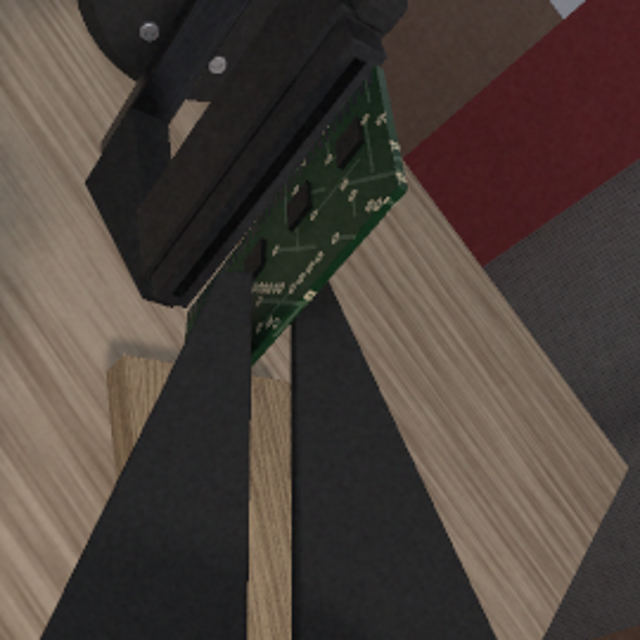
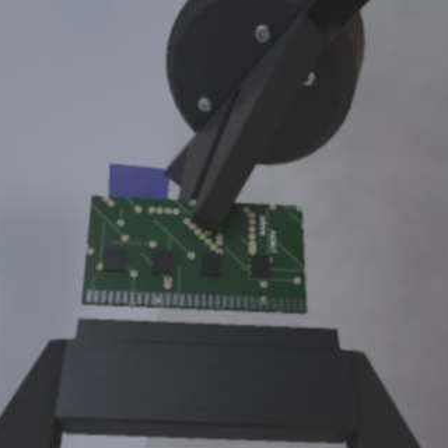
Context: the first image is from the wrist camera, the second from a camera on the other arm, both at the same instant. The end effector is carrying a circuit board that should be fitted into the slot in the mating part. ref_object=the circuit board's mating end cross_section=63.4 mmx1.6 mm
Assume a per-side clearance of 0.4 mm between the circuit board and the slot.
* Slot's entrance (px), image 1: (258, 192)
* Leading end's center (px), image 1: (274, 203)
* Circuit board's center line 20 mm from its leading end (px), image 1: (274, 272)
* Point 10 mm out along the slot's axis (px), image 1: (266, 227)
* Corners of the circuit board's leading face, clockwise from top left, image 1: (371, 69), (379, 74), (197, 309), (190, 306)
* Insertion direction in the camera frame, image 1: [-0.17, -0.74, 0.65]
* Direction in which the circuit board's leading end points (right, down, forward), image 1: [-0.01, -0.67, 0.74]
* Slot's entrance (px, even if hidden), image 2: (207, 330)
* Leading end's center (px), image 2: (195, 308)
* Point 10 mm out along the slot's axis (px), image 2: (208, 300)
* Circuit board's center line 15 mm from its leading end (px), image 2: (196, 261)
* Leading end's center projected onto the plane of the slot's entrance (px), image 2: (194, 329)
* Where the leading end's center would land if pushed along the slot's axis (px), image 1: (268, 178)
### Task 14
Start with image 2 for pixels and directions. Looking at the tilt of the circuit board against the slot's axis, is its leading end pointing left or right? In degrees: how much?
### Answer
0°
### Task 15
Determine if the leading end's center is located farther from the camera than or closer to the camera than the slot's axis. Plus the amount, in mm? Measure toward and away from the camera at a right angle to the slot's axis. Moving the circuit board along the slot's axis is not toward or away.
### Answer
0.1 mm closer
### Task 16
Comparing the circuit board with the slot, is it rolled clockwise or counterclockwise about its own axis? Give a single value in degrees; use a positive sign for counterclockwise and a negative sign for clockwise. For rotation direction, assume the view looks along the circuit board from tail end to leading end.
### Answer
+1
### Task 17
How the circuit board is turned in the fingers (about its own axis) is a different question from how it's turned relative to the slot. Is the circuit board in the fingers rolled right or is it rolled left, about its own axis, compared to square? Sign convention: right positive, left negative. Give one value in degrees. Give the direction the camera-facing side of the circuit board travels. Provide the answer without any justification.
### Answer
-29
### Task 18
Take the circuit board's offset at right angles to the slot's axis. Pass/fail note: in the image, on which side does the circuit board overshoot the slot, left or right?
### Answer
Left
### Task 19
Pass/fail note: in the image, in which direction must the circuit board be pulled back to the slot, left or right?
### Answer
Right
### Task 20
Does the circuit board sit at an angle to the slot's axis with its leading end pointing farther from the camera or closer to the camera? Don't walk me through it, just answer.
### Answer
Farther
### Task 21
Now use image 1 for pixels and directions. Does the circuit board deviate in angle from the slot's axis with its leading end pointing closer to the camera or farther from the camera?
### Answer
Farther
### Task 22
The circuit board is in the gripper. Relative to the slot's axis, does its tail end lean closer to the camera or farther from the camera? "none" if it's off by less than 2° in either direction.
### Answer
Closer
